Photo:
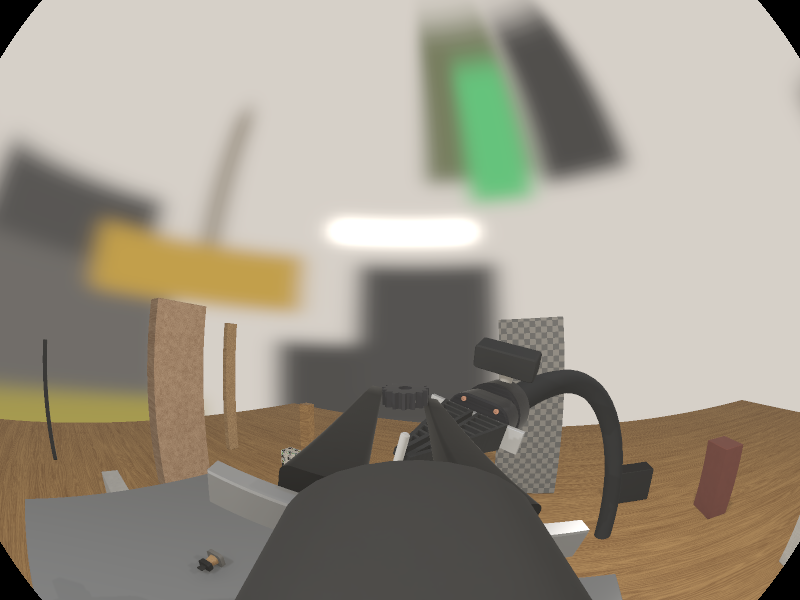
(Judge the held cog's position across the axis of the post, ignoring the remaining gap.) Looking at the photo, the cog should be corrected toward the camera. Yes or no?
No
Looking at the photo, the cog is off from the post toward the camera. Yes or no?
Yes
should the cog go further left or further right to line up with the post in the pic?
further right
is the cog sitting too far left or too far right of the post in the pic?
too far left
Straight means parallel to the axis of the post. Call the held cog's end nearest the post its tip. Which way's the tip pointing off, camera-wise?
Toward the camera.
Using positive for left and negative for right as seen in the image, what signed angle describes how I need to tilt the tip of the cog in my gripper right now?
12.9°
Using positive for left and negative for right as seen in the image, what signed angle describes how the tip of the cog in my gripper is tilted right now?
-12.9°
